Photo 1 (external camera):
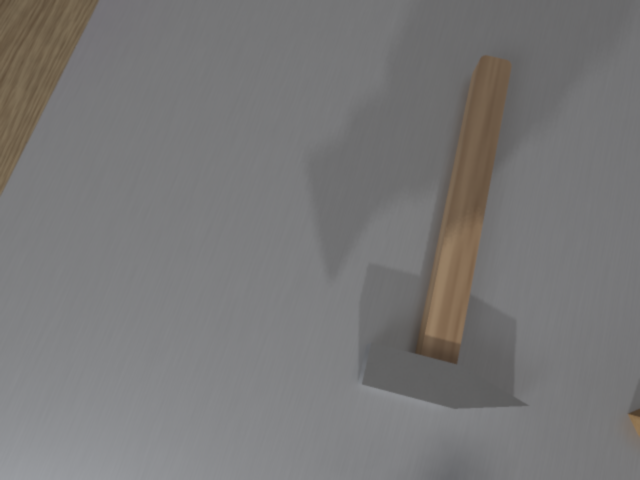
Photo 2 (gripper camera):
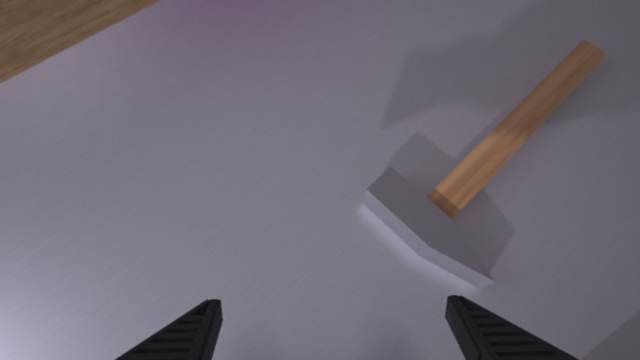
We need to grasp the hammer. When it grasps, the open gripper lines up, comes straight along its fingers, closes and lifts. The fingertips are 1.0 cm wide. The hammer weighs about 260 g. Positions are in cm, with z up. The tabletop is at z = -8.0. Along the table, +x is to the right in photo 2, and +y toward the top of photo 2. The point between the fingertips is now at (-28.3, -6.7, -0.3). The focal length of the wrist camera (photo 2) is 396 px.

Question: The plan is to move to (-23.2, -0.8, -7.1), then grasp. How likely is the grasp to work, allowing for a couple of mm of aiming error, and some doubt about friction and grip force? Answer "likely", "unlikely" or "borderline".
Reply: likely

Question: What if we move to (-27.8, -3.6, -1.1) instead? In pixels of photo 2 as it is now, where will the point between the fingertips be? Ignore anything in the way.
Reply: (344, 233)
